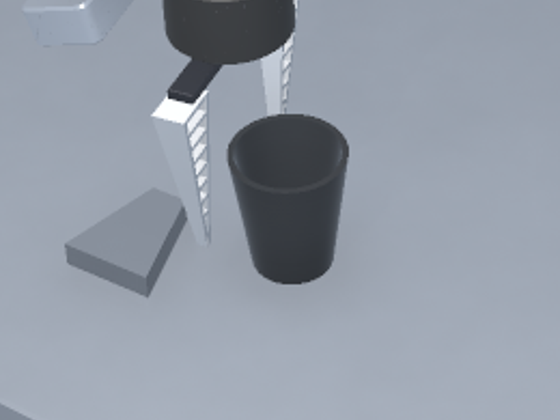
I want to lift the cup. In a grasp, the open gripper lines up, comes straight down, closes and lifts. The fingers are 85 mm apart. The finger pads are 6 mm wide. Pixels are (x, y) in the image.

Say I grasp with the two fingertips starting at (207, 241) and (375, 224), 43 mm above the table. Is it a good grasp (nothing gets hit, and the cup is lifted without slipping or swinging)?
No.
